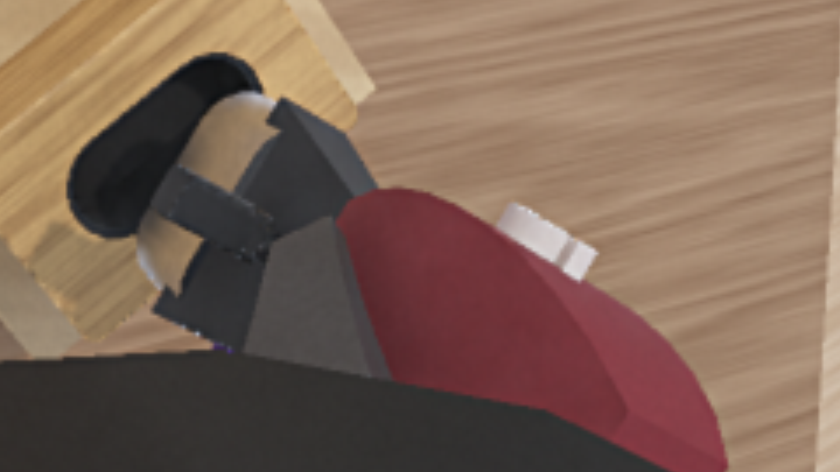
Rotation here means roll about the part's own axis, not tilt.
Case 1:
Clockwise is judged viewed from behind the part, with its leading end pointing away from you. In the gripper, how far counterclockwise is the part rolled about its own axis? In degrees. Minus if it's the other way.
21.4
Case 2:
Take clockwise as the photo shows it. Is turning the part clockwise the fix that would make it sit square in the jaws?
yes
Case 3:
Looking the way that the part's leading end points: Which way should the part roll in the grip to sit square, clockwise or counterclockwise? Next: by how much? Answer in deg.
clockwise, 21.4°
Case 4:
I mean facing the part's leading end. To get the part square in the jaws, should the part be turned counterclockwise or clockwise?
counterclockwise
